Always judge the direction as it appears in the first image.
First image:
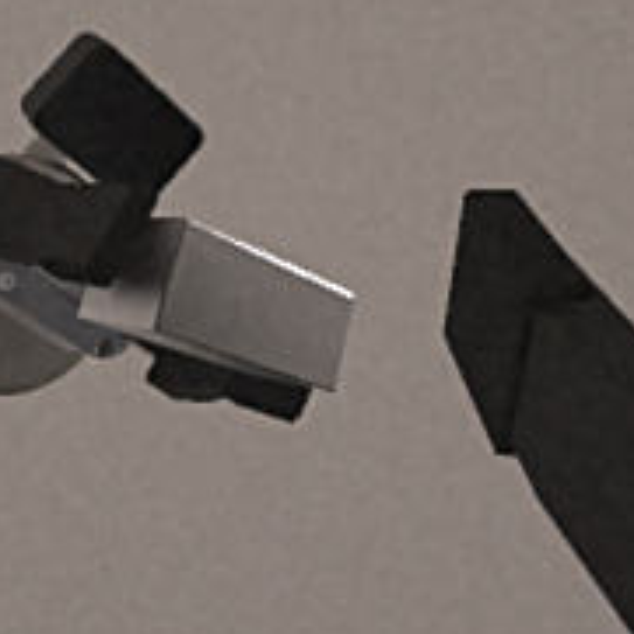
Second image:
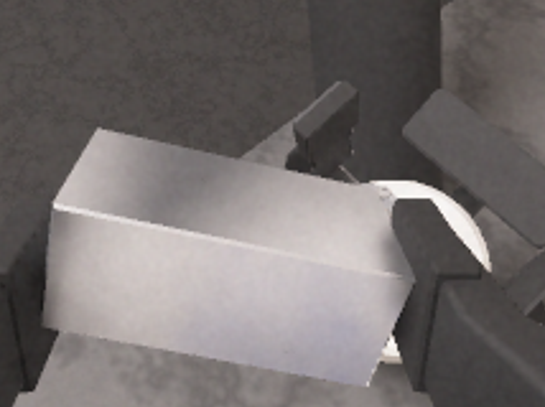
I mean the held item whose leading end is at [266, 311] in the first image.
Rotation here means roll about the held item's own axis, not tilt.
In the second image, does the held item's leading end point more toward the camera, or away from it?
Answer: away

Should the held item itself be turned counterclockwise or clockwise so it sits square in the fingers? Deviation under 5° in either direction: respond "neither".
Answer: clockwise
